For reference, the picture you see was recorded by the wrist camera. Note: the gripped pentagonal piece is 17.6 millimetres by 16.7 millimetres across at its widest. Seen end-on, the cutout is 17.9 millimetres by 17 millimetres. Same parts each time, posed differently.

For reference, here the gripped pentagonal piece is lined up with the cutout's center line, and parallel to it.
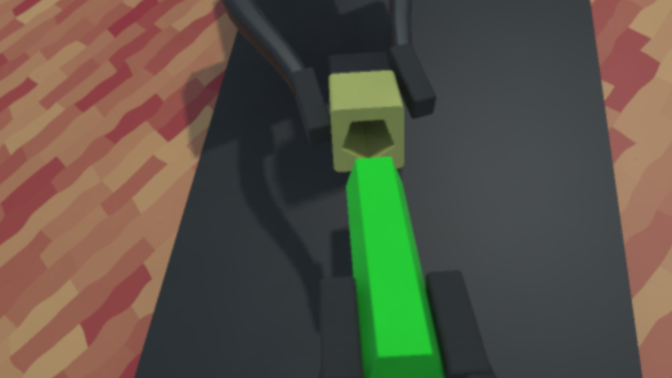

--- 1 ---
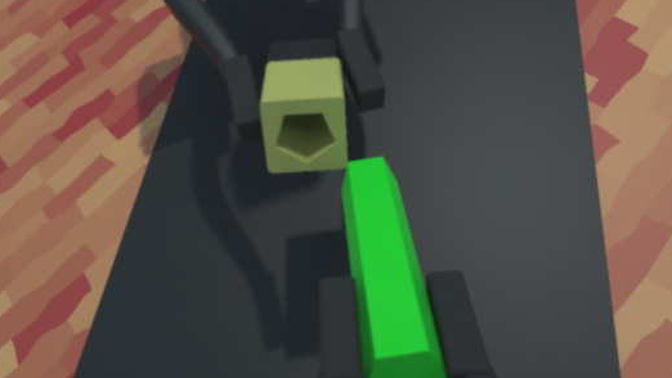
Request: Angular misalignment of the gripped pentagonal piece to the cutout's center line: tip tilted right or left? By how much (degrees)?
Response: 2 deg left
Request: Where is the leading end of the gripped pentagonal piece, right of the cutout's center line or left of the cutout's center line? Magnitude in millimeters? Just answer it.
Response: 18 mm right
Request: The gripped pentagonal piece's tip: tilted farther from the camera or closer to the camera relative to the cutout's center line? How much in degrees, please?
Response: 1 deg farther
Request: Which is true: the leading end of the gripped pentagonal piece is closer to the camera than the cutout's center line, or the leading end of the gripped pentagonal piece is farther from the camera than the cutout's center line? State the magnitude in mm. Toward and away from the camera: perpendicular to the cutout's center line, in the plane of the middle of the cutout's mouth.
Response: 17 mm farther
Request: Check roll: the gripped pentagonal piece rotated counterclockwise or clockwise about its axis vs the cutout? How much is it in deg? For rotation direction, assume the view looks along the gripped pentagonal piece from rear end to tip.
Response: 6 deg counterclockwise
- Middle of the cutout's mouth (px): (305, 136)

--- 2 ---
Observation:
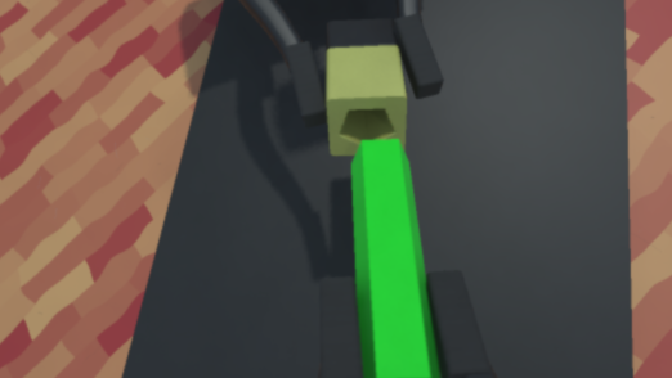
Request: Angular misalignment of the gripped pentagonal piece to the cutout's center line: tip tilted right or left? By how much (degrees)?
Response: 0 deg
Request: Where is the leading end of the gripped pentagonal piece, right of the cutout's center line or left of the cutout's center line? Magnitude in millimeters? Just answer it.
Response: 3 mm right
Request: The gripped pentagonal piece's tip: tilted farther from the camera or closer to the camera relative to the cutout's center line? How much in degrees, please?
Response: 0 deg
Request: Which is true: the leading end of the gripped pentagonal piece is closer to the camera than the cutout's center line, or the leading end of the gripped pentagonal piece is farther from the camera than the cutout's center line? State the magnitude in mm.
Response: 1 mm farther
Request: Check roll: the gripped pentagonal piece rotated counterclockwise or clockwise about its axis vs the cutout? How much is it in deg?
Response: 0 deg
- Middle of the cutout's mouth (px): (367, 127)

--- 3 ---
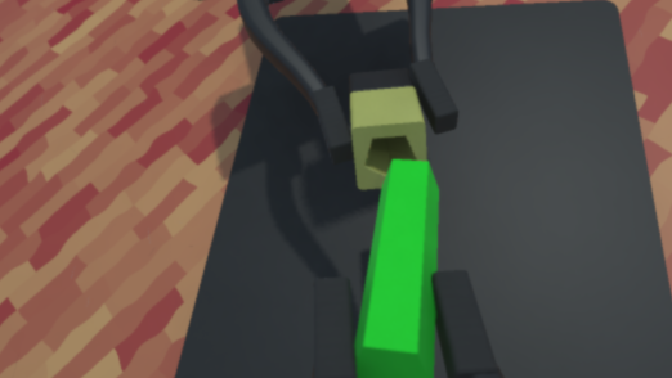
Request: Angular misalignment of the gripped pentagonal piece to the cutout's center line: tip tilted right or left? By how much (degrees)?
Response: 10 deg right
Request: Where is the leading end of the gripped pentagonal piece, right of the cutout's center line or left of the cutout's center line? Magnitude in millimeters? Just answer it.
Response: 5 mm right
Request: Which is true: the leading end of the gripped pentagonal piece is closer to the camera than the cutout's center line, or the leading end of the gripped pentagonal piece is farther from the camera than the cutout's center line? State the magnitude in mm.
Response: 2 mm closer
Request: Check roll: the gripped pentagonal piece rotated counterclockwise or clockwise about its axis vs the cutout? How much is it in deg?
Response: 3 deg clockwise
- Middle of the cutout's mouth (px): (390, 156)

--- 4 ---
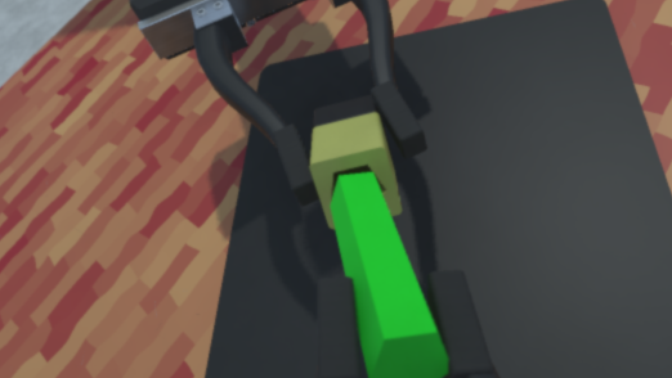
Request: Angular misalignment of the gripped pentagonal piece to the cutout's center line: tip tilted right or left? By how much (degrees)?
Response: 7 deg left
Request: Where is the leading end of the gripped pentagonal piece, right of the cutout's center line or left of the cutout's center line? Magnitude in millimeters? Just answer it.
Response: 0 mm
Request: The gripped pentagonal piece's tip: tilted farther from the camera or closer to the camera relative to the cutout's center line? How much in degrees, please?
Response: 1 deg farther
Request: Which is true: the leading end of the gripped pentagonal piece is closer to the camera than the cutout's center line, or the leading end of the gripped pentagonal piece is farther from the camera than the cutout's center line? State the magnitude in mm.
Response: 0 mm
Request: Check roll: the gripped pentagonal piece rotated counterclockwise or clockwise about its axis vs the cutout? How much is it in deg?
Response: 12 deg clockwise
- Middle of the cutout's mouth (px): (356, 189)

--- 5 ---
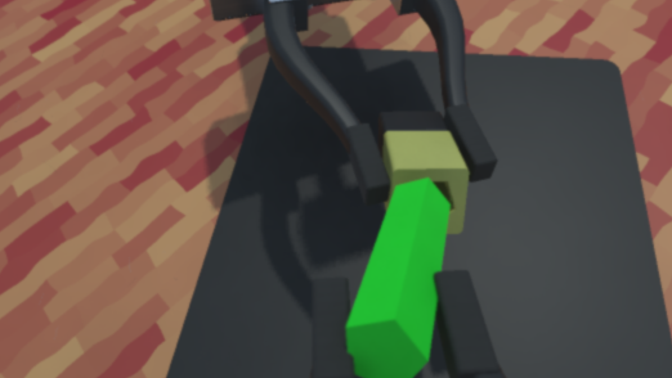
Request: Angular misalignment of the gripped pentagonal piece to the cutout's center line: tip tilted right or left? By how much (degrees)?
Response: 14 deg right
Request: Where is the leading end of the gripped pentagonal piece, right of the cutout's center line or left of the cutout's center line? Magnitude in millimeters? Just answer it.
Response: 3 mm left
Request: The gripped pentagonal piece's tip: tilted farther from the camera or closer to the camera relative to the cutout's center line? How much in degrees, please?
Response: 12 deg farther
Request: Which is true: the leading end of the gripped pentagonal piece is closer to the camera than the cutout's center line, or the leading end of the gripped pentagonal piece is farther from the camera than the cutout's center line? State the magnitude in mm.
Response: 6 mm closer
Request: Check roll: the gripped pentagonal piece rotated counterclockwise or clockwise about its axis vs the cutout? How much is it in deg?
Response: 23 deg counterclockwise
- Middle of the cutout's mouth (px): (428, 202)

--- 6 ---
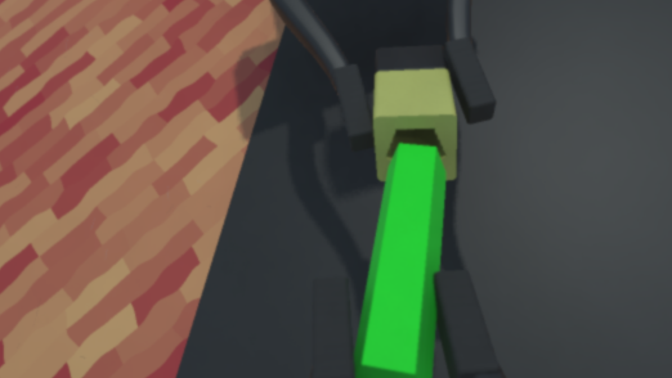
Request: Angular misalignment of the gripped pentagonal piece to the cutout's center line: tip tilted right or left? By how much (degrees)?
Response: 8 deg right
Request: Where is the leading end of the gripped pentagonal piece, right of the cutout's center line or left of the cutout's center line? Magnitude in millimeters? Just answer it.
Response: 0 mm
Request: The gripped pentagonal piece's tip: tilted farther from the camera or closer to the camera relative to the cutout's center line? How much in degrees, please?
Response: 4 deg closer
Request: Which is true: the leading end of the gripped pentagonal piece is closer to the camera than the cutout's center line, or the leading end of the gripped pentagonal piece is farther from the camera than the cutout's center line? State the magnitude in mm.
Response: 2 mm farther
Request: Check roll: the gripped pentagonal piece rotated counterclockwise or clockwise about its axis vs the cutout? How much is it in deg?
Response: 3 deg clockwise
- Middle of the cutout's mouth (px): (415, 149)
